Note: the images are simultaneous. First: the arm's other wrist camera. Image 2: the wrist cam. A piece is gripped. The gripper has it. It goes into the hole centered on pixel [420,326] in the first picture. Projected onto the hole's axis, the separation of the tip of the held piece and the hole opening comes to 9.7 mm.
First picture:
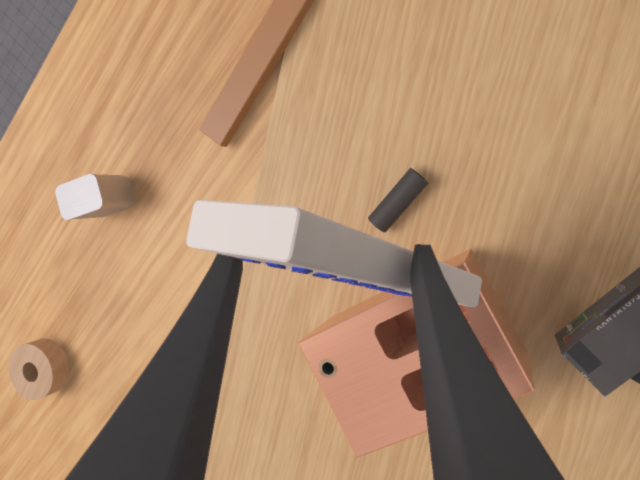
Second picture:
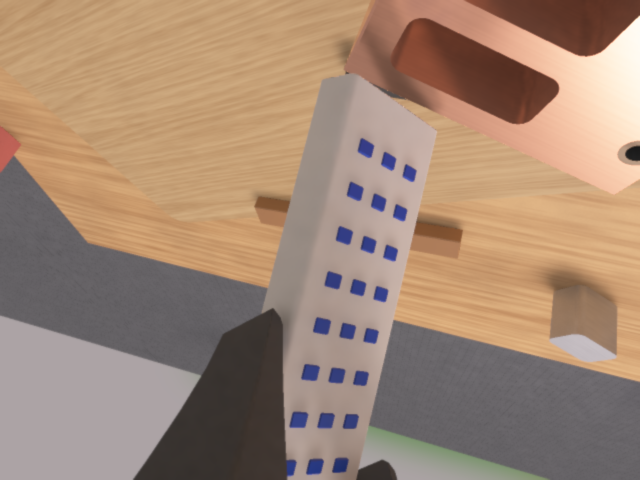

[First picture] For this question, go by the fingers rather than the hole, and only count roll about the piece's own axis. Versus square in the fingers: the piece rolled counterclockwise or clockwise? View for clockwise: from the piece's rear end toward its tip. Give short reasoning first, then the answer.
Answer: Across its tip, its midline runs from (435, 299) to (440, 271)
Square in the fingers, that would run from (437, 299) to (437, 271)
So it's rolled about 10° clockwise
So: Clockwise
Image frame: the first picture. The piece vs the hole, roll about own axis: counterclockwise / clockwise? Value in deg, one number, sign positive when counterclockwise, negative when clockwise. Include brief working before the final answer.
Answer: Across its tip, its midline runs from (435, 299) to (440, 271)
Matched to the hole, that would run from (443, 298) to (432, 273)
So it's rolled about 34° clockwise
So: -34
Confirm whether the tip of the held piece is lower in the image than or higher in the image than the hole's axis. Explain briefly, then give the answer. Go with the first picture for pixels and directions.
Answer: Tip at (437, 285), hole at (420, 326)
Gap along the axis ≈ 9.7 mm
Pushed straight in, it lands at (440, 282)
Its miss has a component of 45.8 px up in the image
Scale that way ≈ 2.05 px/mm
Offset = 45.8 / 2.05 = 22.3 mm
So: Higher
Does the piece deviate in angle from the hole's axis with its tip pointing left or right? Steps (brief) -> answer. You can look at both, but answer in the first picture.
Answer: Tip at (437, 285)
50 mm back along its center line: (385, 270)
If it were straight, that would be at (423, 308)
The difference has a component of 40.2 px left
At about 2.66 px/mm, that's 40.2 / 2.66 = 15.1 mm
Its rear end leans asin(15.1 / 50) = 18° that way, so its tip points right
So: Right
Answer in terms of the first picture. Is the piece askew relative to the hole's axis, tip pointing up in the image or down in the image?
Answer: Down
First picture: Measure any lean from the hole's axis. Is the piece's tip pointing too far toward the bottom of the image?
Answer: Yes
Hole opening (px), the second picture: (472, 74)
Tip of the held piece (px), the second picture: (382, 106)
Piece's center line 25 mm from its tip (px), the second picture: (362, 188)
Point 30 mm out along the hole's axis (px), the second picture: (454, 155)
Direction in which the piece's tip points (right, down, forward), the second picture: [0.24, -0.96, 0.10]
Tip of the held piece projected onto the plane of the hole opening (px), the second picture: (390, 83)
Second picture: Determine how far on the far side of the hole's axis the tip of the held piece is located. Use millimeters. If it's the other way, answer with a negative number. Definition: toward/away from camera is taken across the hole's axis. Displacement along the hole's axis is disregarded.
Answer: 9.8
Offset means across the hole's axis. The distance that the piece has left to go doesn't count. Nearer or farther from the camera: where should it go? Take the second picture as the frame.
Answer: nearer
